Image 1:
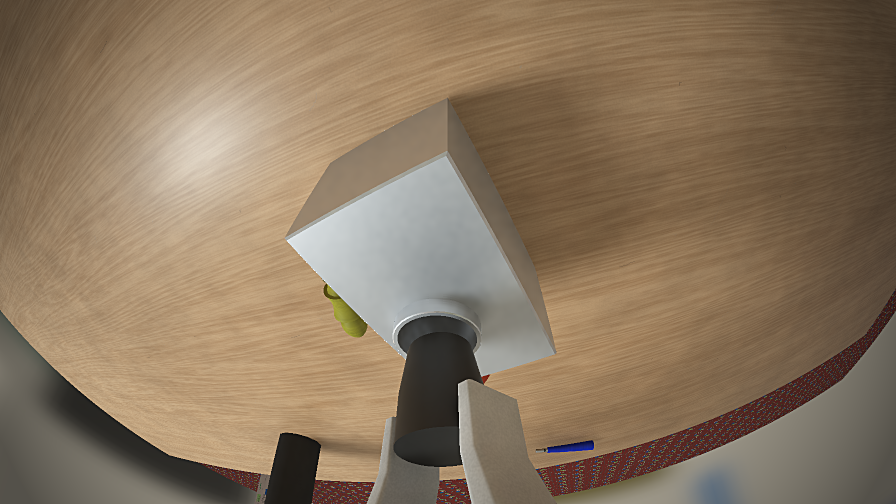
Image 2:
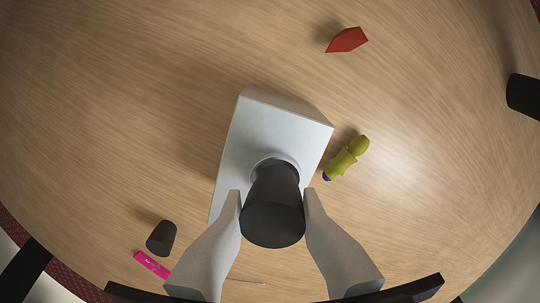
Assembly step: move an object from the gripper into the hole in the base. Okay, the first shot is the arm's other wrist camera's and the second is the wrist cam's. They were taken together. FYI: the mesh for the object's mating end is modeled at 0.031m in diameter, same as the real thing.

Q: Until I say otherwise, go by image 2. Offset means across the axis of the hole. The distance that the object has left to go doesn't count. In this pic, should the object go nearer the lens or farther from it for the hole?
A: Farther

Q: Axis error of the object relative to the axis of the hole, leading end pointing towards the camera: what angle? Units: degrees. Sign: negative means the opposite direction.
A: 0.8

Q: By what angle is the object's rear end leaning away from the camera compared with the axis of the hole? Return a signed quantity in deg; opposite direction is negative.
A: 0.8

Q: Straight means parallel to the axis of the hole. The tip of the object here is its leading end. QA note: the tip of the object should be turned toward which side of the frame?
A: Left
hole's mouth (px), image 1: (437, 341)
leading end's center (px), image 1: (440, 353)
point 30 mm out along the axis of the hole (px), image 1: (435, 409)
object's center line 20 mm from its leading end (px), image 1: (442, 396)
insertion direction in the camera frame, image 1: [0.00, -0.63, 0.78]
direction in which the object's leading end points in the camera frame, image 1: [-0.05, -0.56, 0.82]
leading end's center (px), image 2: (276, 181)
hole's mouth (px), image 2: (275, 180)
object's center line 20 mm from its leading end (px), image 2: (274, 201)
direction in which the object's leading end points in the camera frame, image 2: [0.09, -0.42, 0.90]
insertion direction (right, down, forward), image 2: [-0.01, -0.41, 0.91]
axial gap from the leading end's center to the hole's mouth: 5 mm
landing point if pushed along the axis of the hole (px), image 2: (276, 177)
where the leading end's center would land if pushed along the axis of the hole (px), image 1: (440, 343)
